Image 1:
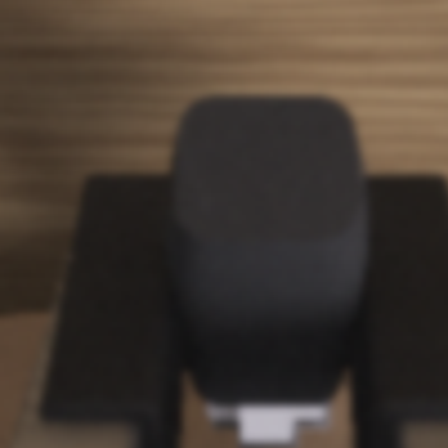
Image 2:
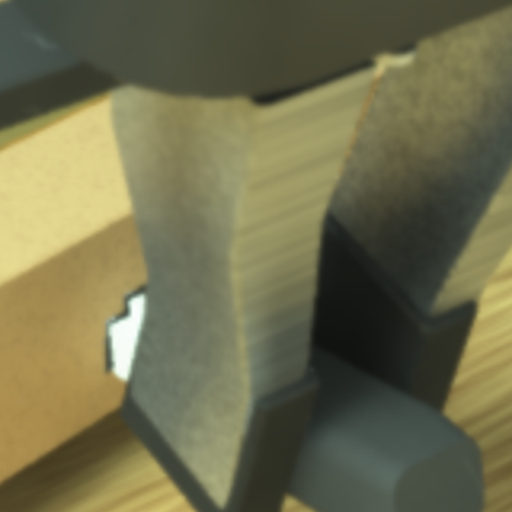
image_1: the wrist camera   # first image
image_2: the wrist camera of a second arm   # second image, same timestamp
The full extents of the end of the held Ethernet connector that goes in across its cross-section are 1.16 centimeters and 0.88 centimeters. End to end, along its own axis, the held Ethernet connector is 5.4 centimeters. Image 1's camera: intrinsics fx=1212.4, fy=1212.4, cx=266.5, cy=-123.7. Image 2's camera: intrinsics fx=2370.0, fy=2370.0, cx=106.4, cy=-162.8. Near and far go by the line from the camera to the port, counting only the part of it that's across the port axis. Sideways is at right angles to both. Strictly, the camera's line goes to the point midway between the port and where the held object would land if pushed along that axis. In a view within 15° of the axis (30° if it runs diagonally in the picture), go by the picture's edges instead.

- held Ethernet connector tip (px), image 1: (266, 385)
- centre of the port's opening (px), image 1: (271, 391)
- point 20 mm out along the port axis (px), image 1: (218, 298)
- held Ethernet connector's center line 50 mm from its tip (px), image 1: (266, 187)
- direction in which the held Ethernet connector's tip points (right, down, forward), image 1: [0.00, 0.61, 0.79]
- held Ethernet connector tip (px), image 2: (149, 332)
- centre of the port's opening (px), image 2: (137, 328)
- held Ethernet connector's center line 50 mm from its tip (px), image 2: (416, 484)
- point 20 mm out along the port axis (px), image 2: (264, 390)
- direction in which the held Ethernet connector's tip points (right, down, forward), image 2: [-0.56, -0.16, 0.81]
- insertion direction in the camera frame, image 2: [-0.76, -0.25, 0.60]
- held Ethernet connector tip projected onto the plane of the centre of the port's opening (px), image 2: (137, 326)
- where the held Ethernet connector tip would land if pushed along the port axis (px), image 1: (271, 394)
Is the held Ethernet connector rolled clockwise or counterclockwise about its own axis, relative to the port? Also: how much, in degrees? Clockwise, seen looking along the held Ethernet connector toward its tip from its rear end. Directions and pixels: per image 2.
counterclockwise, 3°
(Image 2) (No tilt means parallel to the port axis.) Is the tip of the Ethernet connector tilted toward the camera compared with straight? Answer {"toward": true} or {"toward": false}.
{"toward": false}
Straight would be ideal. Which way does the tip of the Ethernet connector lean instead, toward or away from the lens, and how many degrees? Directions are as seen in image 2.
Away from the lens, 17°
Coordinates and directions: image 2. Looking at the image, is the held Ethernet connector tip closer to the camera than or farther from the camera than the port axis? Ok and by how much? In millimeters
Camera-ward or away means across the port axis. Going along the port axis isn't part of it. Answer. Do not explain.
0 mm
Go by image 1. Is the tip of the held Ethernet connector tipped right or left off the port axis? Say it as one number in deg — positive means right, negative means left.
-8
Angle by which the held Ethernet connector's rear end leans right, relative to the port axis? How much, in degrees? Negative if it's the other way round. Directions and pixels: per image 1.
8
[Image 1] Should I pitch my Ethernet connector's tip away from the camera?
No.
